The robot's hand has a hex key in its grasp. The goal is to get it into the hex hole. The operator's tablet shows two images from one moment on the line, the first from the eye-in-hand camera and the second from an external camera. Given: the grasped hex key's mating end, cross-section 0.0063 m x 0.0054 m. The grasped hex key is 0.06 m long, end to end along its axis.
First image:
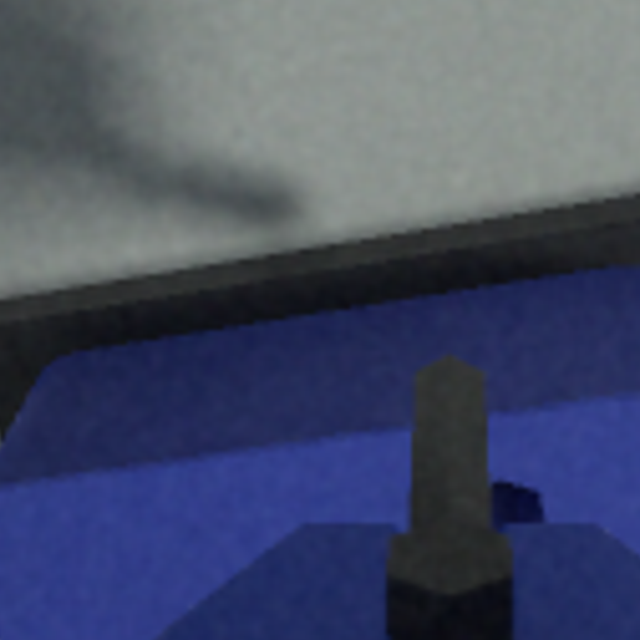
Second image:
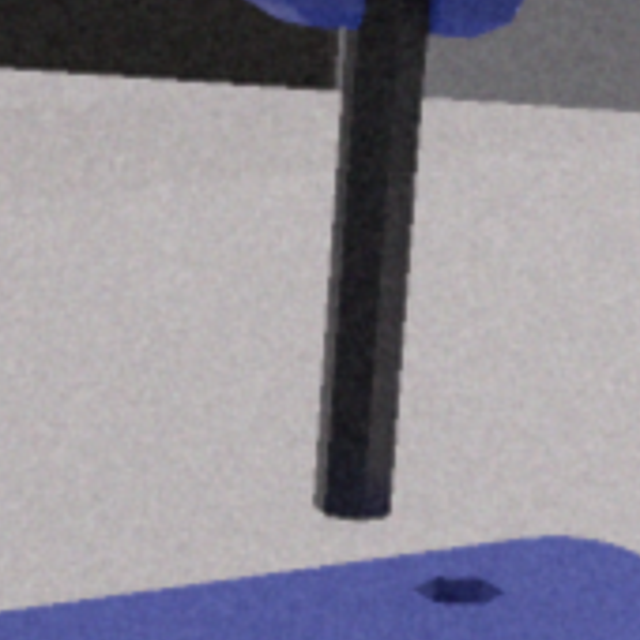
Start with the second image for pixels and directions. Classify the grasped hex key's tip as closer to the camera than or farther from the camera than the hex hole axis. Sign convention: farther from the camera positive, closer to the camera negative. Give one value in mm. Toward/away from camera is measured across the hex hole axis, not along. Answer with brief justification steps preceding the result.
The second image: leading end at (351, 514), hex hole at (458, 590)
The first image: leading end at (449, 387), hex hole at (507, 513)
Let g be the gap along the axis, d the offset away from the second image's camera, and s the offset to the right in the second image
s ≈ -8.4 mm
In the second image it looks 5.6 mm out along the axis: 0.95 g + 0.32 d + 0.01 s = 5.6
In the first image it looks -9.5 mm out along the axis: 0.58 g - 0.79 d + 0.2 s = -9.5
Solving: g = 2.1 mm, d = 11.5 mm
=> 11.5
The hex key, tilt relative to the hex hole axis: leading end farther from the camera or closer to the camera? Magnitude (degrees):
6° closer
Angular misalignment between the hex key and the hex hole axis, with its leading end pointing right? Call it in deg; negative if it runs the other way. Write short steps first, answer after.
Leading end at (351, 514)
30 mm back along its center line: (379, 125)
If it were straight, that would be at (360, 129)
The difference has a component of 18.6 px right
At about 13.45 px/mm, that's 18.6 / 13.45 = 1.4 mm
Its rear end leans asin(1.4 / 30) = 3° that way, so its leading end points left
=> -3
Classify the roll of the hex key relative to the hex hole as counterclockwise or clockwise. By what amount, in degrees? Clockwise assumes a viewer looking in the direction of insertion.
12° clockwise
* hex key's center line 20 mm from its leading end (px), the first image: (449, 517)
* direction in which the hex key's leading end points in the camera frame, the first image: [0.00, -0.39, 0.92]
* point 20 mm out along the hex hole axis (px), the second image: (468, 329)
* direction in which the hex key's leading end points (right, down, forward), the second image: [-0.09, 0.96, 0.27]
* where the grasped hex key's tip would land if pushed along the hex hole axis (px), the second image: (350, 540)
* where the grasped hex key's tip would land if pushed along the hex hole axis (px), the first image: (451, 374)
